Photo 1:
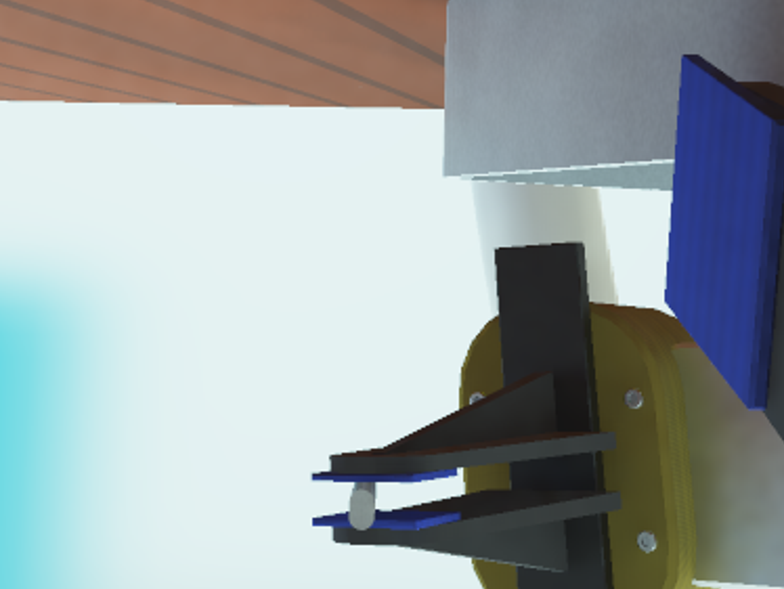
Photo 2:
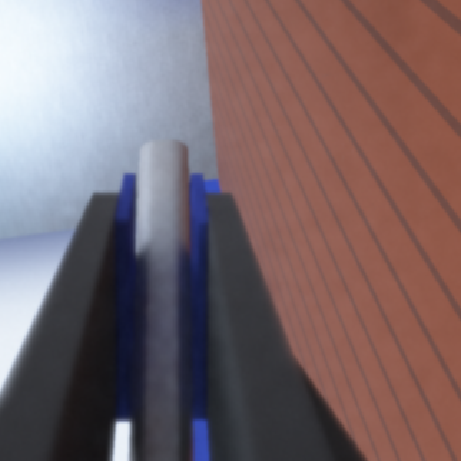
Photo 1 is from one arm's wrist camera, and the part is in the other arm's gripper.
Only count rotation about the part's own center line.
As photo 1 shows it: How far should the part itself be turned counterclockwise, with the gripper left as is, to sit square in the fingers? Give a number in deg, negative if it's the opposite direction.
5
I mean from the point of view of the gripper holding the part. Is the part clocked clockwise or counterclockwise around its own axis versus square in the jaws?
counterclockwise
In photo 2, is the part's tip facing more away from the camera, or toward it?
away
